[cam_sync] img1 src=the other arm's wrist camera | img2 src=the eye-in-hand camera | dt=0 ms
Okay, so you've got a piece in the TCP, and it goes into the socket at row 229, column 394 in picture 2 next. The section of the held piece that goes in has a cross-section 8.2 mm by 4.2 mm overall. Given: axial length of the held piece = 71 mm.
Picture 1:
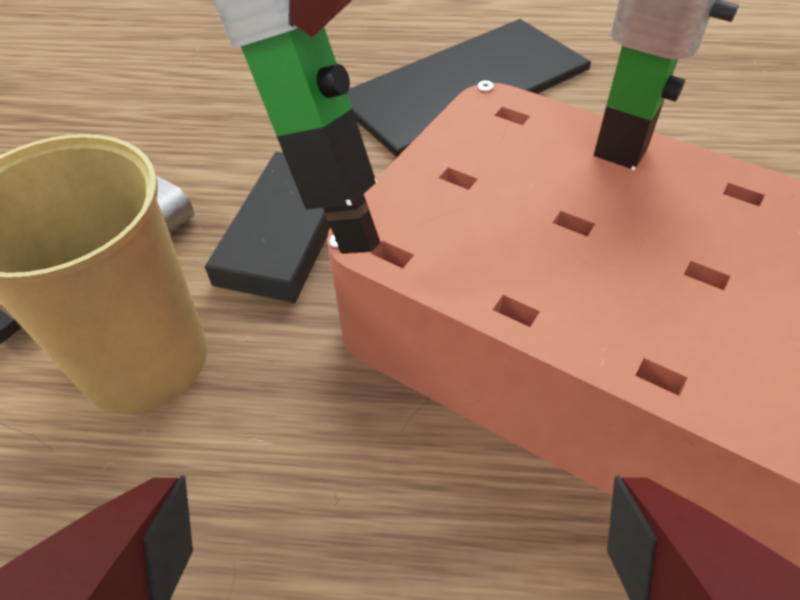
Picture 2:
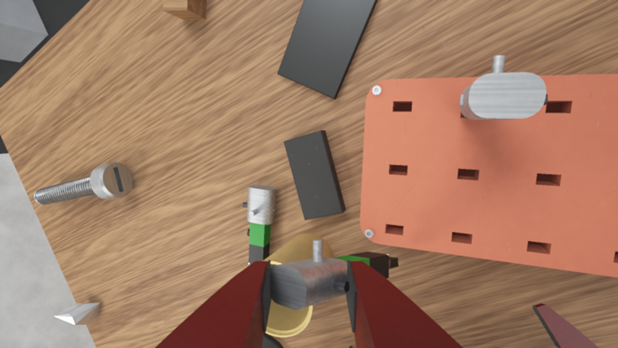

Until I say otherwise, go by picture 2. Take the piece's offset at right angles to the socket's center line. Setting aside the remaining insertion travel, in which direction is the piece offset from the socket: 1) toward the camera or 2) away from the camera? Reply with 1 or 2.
2

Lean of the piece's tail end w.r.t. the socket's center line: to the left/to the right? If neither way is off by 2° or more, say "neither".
Left

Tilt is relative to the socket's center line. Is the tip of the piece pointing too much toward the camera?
No

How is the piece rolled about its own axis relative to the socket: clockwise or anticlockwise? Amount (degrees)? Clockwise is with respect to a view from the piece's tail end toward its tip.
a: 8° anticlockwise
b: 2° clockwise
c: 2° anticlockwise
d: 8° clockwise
a
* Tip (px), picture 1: (360,248)
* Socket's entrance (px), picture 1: (392,254)
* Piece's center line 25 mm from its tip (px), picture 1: (320,137)
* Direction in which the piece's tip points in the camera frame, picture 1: [0.30, 0.84, 0.45]
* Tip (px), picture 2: (391,260)
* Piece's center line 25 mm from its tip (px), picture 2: (362,267)
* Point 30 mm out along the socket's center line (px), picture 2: (388,250)
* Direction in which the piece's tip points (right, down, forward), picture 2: [0.70, 0.07, 0.71]
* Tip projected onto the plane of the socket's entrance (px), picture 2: (393,251)
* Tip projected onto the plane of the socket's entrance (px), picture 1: (364,287)

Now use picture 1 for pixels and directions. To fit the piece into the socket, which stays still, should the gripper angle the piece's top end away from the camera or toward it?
Angle the top end 24 degrees toward the camera.

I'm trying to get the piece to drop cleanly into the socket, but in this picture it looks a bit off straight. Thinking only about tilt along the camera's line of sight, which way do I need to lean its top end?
Toward the camera

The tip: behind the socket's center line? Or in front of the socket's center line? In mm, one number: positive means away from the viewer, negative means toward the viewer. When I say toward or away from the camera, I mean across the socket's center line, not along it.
-9.9

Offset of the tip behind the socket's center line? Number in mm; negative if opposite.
-9.9
